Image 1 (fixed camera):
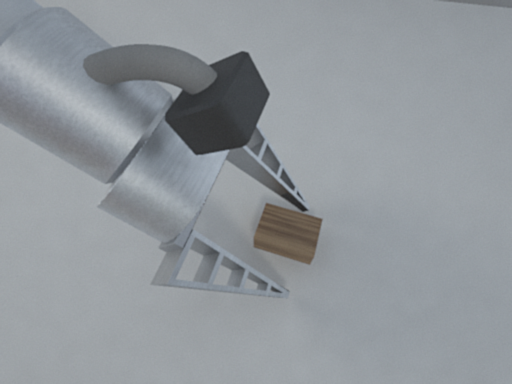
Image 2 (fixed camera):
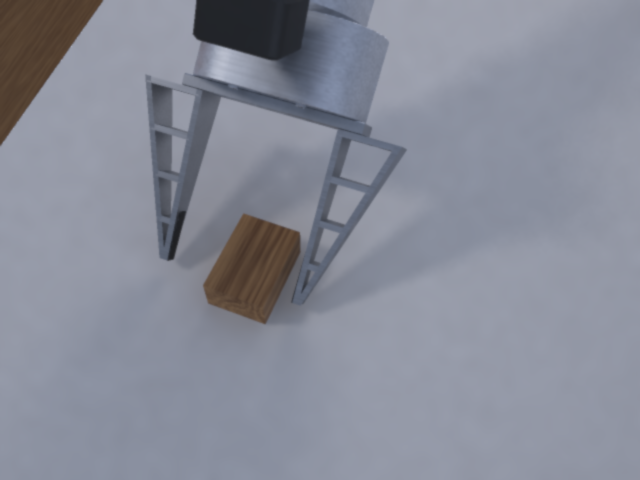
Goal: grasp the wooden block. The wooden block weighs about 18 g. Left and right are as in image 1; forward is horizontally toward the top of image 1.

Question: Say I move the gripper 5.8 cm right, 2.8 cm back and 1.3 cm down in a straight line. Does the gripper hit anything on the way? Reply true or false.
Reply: true
